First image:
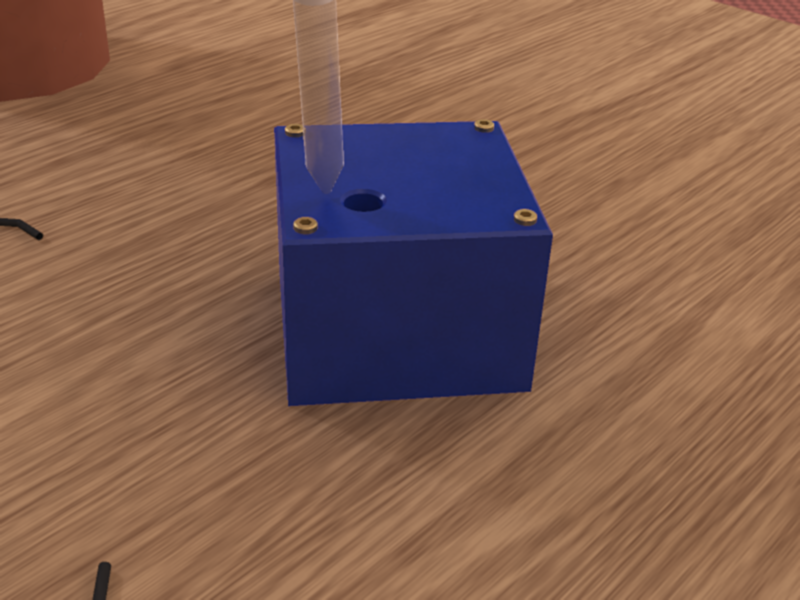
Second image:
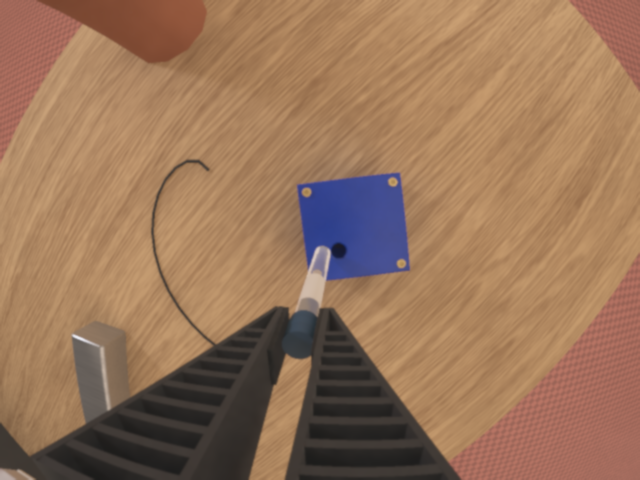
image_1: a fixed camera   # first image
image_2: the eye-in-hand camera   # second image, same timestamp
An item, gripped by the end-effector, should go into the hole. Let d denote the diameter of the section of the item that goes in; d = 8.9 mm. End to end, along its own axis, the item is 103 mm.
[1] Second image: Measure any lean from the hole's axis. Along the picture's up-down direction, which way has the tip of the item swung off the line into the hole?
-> Upward

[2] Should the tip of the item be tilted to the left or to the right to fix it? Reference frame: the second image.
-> The tip should be tilted to the left.

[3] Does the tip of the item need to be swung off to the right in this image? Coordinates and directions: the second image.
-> No.

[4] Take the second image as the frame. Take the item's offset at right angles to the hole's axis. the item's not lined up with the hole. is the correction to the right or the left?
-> to the right

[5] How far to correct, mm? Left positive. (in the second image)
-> -8.9 mm

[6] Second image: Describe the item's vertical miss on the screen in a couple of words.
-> Too far up

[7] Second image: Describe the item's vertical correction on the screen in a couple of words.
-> Move it down

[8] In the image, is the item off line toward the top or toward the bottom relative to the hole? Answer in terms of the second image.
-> Toward the top
